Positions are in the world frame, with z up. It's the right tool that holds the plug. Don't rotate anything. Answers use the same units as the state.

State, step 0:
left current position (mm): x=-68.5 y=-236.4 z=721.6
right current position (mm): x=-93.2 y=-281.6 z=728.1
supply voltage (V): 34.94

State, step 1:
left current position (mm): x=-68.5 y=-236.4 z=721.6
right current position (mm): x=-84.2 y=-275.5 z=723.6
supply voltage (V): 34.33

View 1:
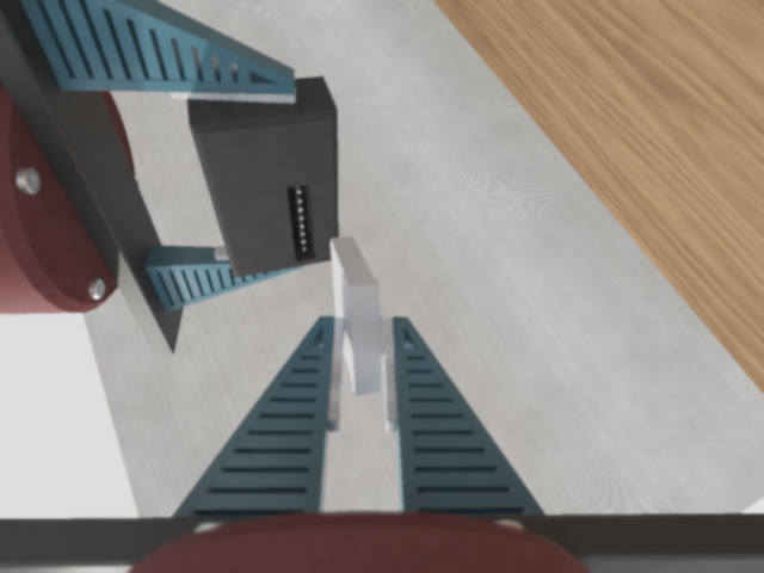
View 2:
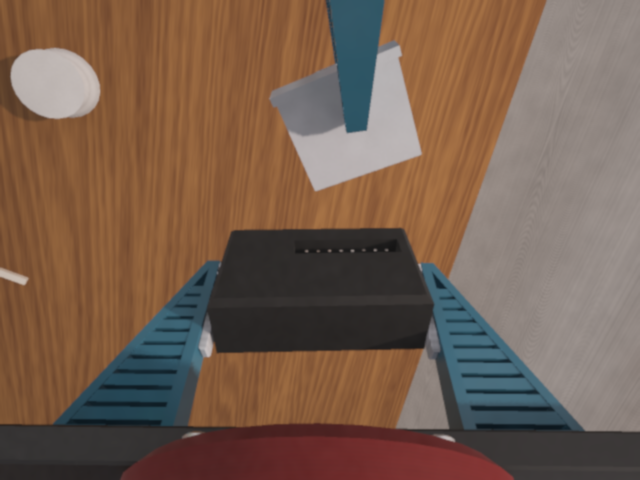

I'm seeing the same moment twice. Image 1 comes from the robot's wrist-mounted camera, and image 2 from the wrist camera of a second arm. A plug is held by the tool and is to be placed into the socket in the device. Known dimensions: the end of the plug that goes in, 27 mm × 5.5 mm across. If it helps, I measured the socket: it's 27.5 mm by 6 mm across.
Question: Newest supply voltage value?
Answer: 34.33 V
